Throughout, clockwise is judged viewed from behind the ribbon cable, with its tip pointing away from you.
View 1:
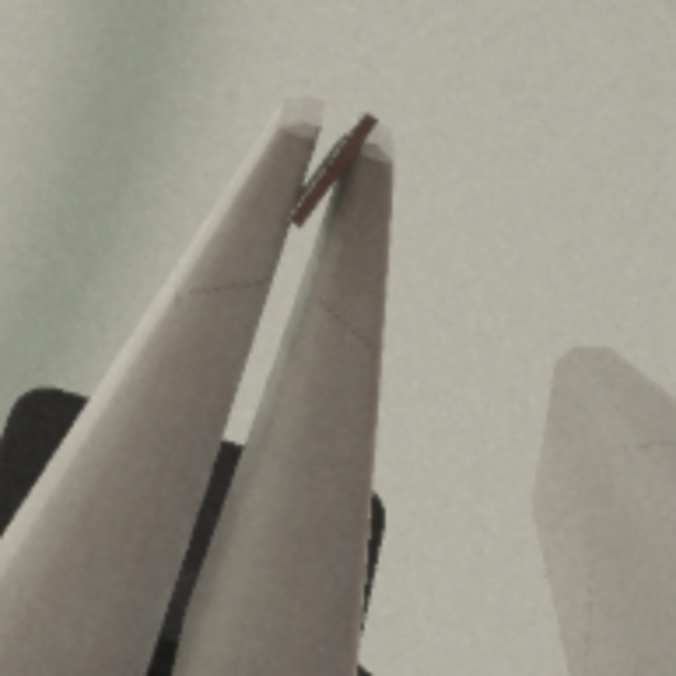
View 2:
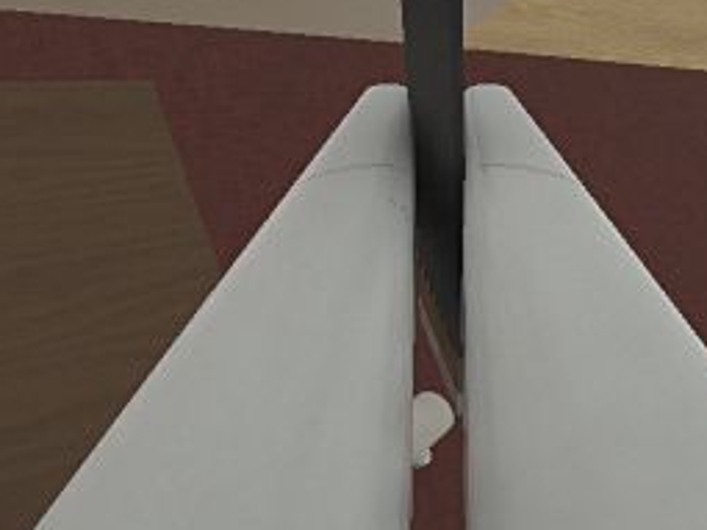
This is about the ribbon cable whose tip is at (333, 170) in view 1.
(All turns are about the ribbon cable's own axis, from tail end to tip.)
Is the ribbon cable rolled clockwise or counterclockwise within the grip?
counterclockwise
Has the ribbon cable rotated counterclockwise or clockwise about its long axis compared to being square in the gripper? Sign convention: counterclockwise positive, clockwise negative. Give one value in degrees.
19
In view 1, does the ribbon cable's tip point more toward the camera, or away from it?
toward
